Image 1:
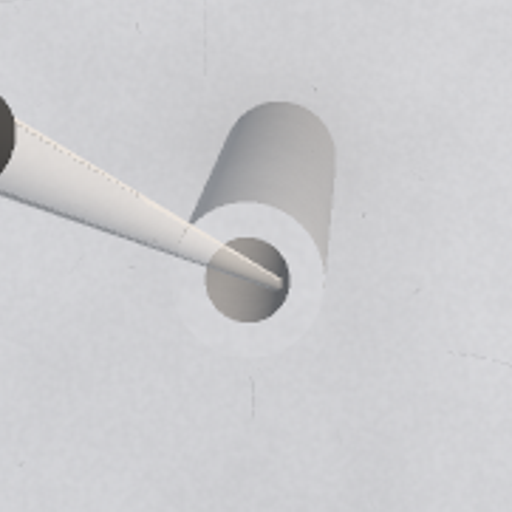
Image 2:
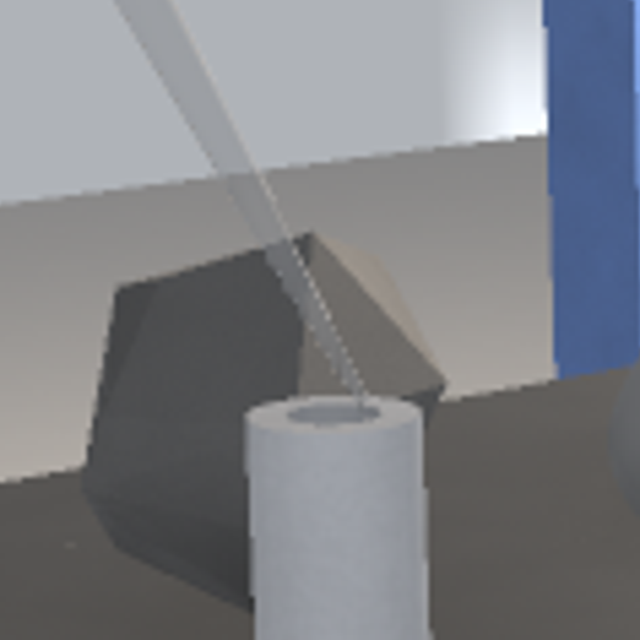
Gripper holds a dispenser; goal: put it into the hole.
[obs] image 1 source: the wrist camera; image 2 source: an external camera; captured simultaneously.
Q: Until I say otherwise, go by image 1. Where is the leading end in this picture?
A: [275, 283]
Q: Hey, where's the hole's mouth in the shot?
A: [247, 279]
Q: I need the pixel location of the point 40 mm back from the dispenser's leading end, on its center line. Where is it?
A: [42, 174]
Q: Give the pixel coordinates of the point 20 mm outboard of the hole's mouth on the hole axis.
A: [235, 324]
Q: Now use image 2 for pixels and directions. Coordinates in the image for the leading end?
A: [364, 405]
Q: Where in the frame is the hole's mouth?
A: [333, 414]
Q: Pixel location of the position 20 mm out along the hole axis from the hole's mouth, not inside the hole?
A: [321, 125]
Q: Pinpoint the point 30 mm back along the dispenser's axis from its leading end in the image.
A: [158, 26]
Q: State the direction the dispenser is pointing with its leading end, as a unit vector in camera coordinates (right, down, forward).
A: [0.47, 0.88, -0.13]
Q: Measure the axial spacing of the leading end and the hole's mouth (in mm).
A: 0.4 mm
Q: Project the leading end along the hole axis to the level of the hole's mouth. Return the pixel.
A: [365, 411]
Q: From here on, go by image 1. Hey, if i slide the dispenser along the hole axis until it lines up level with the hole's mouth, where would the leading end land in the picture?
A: [276, 283]
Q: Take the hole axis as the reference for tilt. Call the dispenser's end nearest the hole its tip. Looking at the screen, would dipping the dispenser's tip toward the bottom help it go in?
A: No
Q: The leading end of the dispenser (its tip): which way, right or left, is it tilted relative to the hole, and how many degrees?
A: Right, 21°
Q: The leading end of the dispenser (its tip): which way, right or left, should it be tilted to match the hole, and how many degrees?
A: Left, 21°
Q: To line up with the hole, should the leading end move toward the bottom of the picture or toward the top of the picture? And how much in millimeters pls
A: up, 0.2 mm
